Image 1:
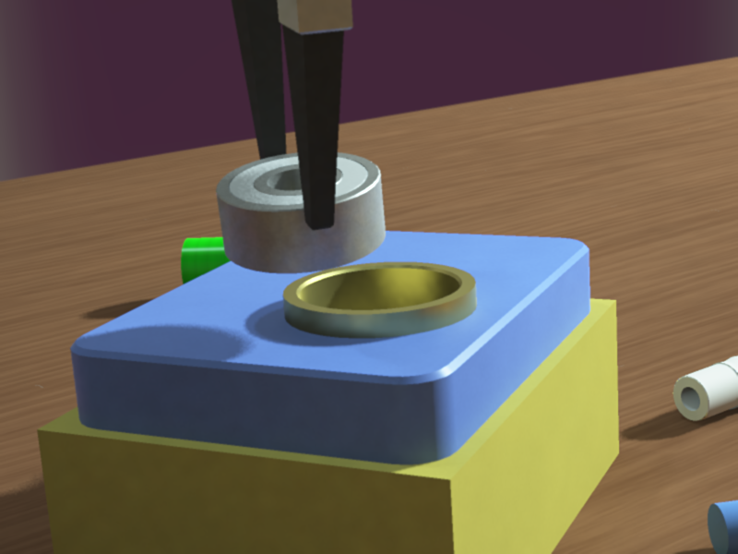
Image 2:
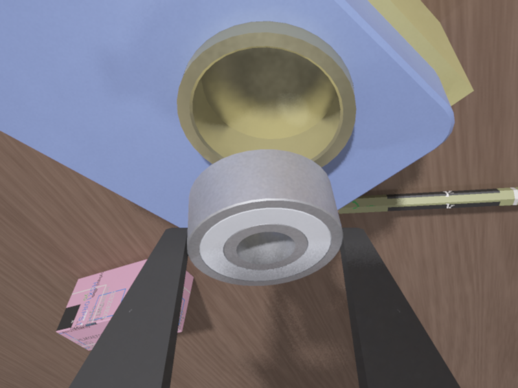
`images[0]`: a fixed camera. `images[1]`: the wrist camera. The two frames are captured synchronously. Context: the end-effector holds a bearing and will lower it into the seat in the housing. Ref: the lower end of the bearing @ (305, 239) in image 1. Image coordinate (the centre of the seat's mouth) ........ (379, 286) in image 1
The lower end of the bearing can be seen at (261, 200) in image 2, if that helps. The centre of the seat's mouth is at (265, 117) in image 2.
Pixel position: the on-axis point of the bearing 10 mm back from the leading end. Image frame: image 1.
(300, 199)
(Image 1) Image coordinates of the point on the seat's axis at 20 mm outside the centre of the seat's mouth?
(373, 202)
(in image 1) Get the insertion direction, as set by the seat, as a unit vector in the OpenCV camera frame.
[0.06, 0.96, 0.26]
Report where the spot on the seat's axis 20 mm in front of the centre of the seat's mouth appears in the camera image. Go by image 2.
(259, 171)
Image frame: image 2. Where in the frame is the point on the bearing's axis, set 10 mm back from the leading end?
(264, 232)
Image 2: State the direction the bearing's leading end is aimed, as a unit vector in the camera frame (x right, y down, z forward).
[-0.08, -0.76, 0.65]
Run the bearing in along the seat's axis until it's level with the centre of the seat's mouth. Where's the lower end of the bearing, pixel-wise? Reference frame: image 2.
(264, 166)
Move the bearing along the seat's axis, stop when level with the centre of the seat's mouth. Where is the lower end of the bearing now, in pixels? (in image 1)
(309, 295)
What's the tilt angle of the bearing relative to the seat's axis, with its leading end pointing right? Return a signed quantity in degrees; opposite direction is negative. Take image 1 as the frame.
+2
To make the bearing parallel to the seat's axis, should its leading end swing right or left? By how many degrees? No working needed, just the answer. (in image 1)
Left, 2 deg
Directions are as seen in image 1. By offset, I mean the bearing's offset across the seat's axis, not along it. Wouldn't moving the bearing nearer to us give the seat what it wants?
No
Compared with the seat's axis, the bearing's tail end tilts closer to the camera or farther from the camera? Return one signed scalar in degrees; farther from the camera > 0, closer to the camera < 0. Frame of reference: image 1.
-9
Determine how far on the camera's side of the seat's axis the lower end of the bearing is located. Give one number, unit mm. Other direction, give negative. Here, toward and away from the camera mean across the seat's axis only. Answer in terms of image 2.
-17
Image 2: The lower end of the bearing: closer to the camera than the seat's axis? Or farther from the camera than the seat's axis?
Farther
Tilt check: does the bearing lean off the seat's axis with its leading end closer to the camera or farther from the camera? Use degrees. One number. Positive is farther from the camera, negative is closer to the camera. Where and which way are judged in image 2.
-3
